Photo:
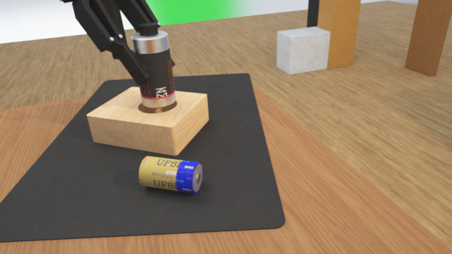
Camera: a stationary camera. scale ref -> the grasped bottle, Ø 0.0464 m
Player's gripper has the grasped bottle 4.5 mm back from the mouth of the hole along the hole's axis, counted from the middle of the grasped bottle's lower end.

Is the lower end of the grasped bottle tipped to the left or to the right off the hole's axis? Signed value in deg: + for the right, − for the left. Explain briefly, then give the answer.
Lower end at (159, 102)
50 mm back along its center line: (154, 67)
If it were straight, that would be at (154, 67)
The difference has a component of 0.0 px to the right
At about 0.77 px/mm, that's 0.0 / 0.77 = 0.0 mm
Its upper end leans asin(0.0 / 50) = 0° that way
So: 0
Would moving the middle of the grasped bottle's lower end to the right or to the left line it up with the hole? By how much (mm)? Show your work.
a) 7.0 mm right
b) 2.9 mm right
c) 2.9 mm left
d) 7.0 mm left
Lower end at (159, 102), hole at (157, 105)
Gap along the axis ≈ 4.5 mm
Pushed straight in, it lands at (159, 104)
Its miss has a component of 2.1 px to the right
Scale that way ≈ 0.73 px/mm
Offset = 2.1 / 0.73 = 2.9 mm
So: c
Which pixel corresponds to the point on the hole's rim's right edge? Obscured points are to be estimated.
(177, 102)
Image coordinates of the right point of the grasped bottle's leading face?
(174, 99)
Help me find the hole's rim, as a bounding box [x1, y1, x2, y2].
[137, 97, 177, 113]
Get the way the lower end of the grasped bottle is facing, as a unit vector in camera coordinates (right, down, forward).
[0.05, 0.88, 0.47]
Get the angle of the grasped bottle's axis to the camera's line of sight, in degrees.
67°
